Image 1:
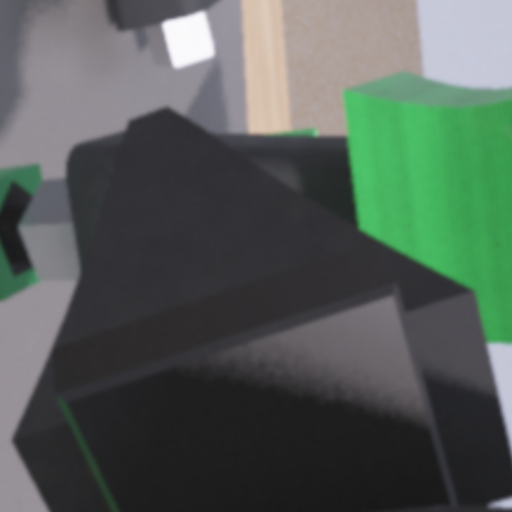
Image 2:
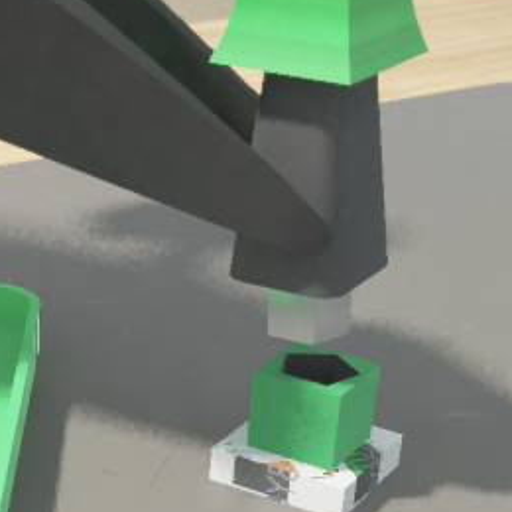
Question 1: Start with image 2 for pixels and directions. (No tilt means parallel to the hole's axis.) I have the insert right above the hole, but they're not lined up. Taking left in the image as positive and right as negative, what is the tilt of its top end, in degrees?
3°
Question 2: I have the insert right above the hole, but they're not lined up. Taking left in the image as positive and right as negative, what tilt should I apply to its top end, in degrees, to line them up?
-3°
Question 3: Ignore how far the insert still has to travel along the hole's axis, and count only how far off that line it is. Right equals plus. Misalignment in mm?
-4 mm
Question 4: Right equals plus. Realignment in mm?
4 mm
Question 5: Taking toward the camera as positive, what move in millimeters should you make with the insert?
1 mm
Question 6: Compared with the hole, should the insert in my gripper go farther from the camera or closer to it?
It should go closer to the camera.
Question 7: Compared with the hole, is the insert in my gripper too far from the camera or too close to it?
It's too far from the camera.
